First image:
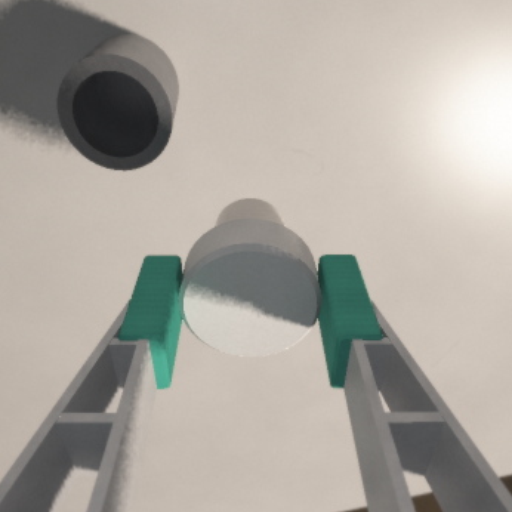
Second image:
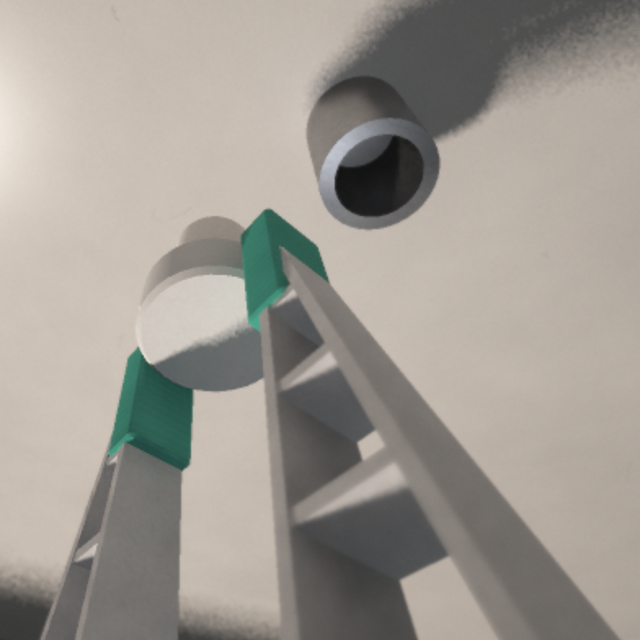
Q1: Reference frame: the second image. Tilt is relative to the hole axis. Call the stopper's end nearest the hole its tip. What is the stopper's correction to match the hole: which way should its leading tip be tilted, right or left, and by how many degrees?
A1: Right, 3 degrees
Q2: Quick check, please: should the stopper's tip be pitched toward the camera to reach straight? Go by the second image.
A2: Yes
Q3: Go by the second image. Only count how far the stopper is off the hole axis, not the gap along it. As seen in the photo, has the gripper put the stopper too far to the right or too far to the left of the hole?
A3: It has put it too far to the left.
